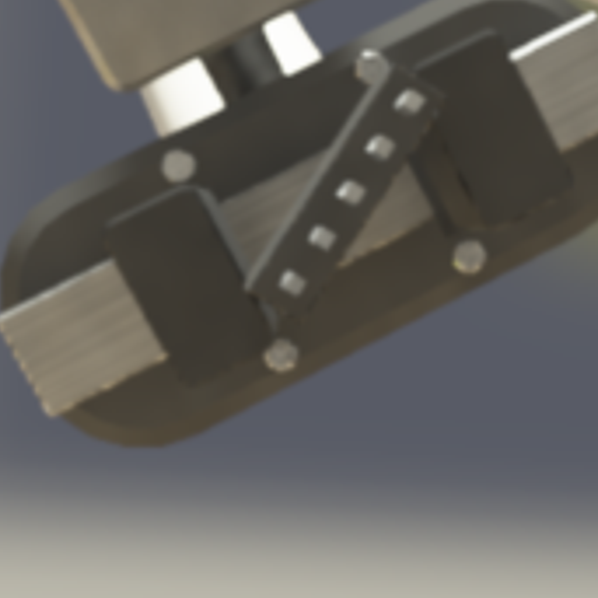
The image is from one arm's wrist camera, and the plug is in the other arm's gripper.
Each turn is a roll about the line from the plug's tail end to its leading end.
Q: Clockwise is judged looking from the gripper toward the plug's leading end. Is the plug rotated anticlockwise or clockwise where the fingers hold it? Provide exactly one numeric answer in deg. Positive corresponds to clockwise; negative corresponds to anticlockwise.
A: 29
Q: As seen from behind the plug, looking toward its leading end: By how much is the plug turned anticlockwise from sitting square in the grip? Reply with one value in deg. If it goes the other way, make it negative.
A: -29
